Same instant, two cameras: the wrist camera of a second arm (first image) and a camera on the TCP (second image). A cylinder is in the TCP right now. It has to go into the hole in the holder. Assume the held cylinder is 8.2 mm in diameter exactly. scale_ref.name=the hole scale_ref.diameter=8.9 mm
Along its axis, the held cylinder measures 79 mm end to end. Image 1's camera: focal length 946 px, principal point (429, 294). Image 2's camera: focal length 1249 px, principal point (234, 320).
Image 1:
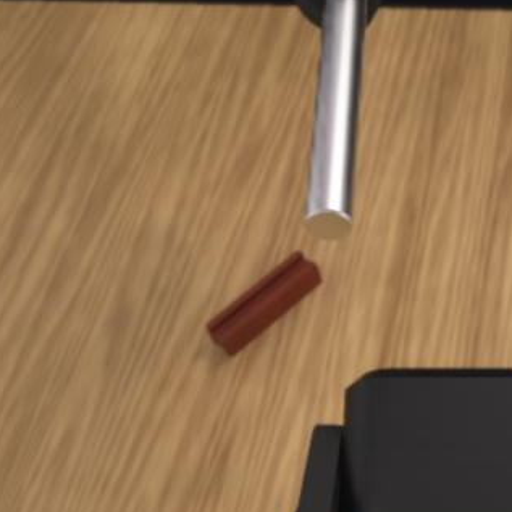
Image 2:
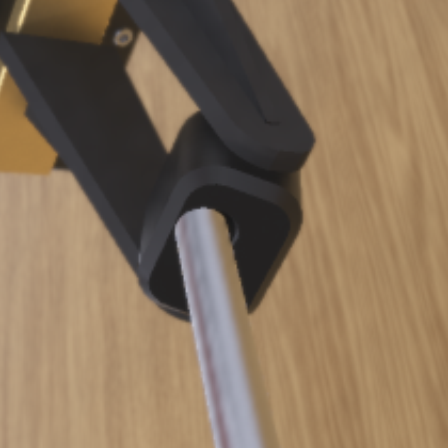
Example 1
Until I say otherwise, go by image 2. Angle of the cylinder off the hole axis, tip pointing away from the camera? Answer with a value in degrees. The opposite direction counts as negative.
-2.6
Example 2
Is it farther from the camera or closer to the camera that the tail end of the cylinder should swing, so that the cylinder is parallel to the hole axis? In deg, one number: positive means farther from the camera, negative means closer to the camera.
-2.6
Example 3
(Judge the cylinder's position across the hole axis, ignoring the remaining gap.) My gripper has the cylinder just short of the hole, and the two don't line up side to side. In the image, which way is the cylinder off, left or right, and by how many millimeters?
Left, 1.8 mm
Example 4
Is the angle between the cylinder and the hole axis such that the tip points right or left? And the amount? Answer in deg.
Left, 9.7°
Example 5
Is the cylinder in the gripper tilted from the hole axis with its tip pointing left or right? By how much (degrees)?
Left, 9.7°
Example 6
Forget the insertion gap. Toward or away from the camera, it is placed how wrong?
Too much toward the camera
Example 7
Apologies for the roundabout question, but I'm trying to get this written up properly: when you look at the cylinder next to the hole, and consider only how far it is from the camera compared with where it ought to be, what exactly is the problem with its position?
It's too close to the camera
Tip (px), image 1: (328, 226)
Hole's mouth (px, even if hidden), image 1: (424, 382)
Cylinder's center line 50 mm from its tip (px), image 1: (344, 23)
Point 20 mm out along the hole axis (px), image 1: (425, 269)
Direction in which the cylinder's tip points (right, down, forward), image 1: [0.00, 0.82, -0.57]
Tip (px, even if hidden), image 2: (200, 227)
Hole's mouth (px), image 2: (211, 231)
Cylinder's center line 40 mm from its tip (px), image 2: (239, 408)
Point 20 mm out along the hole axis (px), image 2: (207, 298)
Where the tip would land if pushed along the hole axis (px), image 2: (205, 148)
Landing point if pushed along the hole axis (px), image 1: (319, 366)
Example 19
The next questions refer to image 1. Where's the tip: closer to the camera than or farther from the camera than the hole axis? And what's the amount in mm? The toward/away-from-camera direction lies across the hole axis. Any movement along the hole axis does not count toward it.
Closer, 5.9 mm
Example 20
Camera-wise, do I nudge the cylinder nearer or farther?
farther
